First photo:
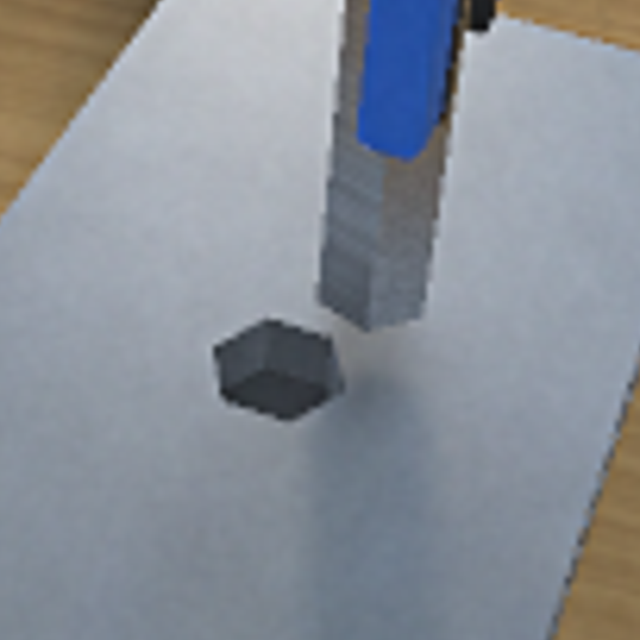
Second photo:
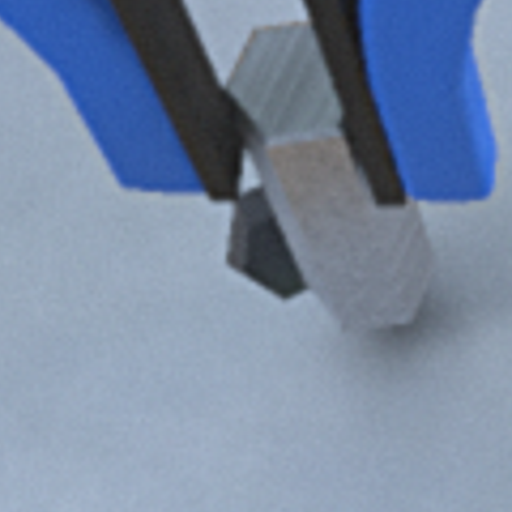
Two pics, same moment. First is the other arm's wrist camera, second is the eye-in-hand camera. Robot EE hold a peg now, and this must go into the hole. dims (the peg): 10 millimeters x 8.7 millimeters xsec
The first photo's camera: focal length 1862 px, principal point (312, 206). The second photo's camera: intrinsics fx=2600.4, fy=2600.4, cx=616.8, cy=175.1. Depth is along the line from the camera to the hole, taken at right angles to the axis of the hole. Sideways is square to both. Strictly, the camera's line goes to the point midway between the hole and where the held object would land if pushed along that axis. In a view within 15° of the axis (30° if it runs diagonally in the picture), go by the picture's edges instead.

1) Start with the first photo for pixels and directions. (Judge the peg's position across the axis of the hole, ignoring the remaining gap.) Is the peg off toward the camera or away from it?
away

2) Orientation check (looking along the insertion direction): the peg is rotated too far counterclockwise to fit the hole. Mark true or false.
False

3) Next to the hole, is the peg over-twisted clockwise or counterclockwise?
clockwise

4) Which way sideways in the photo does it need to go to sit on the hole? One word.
left

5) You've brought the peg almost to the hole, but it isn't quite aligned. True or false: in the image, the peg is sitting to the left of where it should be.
False

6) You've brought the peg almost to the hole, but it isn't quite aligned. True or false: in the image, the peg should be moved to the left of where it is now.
True
